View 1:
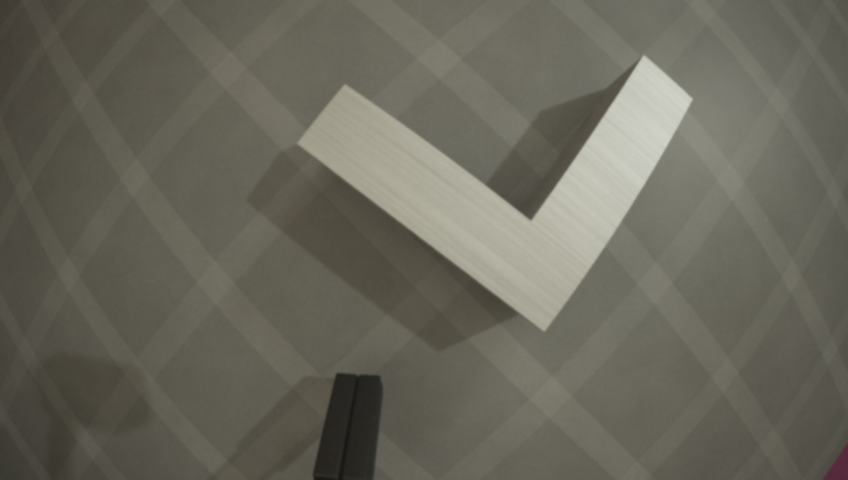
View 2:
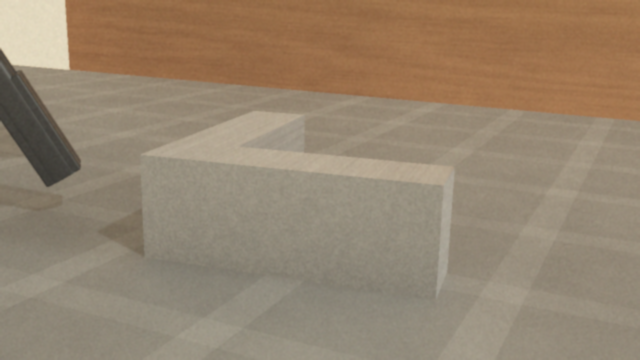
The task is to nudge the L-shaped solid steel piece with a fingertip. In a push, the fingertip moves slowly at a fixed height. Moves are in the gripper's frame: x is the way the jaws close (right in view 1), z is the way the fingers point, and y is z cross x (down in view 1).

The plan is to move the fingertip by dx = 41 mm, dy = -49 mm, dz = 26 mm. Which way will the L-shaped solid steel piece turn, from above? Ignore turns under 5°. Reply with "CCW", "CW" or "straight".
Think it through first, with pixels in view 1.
The push goes from (359, 387) to (497, 212).
In view 1, it goes mostly up.
The center of mass is at (515, 187).
The push's line passes through the center of mass.
Pushing up, through the center of mass, slides it with almost no turn.
Answer: straight

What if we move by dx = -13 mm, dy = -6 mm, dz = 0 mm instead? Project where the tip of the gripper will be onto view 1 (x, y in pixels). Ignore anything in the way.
(316, 371)

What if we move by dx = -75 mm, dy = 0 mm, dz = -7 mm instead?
(148, 375)
